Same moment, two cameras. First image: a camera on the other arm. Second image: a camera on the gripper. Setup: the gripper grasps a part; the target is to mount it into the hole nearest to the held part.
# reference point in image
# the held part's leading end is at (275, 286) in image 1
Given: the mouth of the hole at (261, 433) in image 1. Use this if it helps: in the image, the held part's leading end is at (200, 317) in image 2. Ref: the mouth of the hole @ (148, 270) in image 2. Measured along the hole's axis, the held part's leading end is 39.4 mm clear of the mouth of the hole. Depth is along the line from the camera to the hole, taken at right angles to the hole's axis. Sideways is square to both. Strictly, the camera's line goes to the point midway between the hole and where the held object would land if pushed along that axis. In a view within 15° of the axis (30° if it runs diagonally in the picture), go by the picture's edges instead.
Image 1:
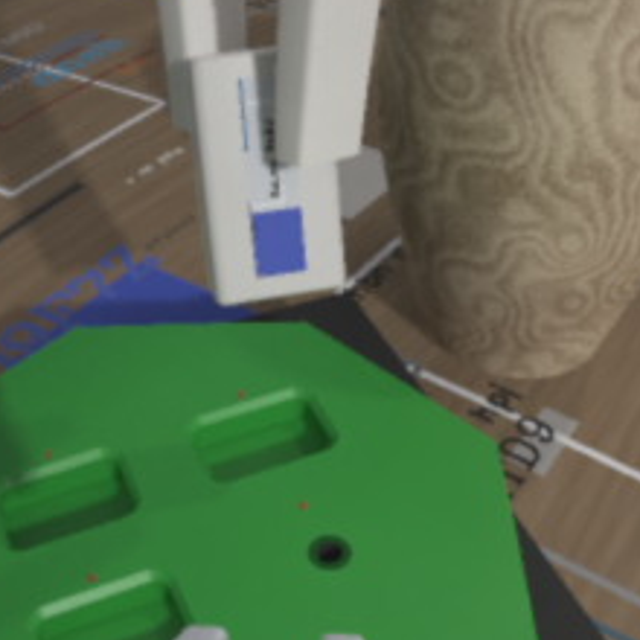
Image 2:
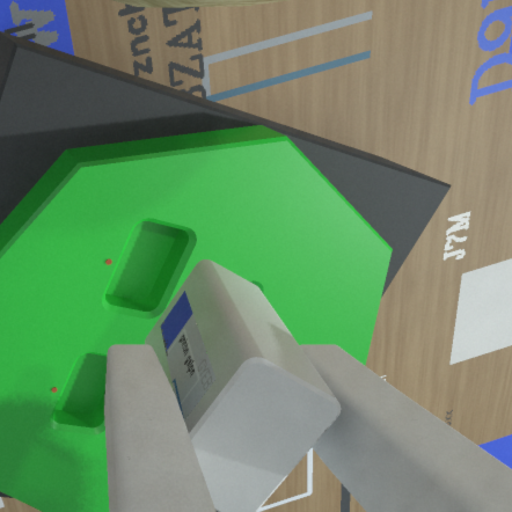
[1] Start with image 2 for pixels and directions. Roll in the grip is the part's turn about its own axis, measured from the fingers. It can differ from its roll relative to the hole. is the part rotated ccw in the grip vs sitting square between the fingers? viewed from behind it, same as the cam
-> no
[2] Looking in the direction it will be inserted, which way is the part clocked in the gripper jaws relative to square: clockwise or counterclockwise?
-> Clockwise
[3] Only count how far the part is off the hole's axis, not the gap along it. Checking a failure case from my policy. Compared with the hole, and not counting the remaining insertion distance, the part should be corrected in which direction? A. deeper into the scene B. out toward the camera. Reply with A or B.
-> A
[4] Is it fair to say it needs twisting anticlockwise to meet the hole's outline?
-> Yes
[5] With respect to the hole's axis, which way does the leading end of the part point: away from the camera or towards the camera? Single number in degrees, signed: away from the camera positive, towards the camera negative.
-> 19.9
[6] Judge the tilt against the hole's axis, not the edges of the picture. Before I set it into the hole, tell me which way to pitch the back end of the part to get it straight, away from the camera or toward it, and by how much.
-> Away from the camera by 19.9°
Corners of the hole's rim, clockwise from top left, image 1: (188, 424), (303, 389), (336, 441), (216, 480)
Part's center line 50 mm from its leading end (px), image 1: (254, 62)
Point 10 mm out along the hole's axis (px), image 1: (260, 404)
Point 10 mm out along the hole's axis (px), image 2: (161, 286)
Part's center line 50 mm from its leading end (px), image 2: (245, 435)
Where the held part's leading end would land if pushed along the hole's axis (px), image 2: (142, 248)
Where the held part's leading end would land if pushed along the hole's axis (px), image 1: (278, 410)
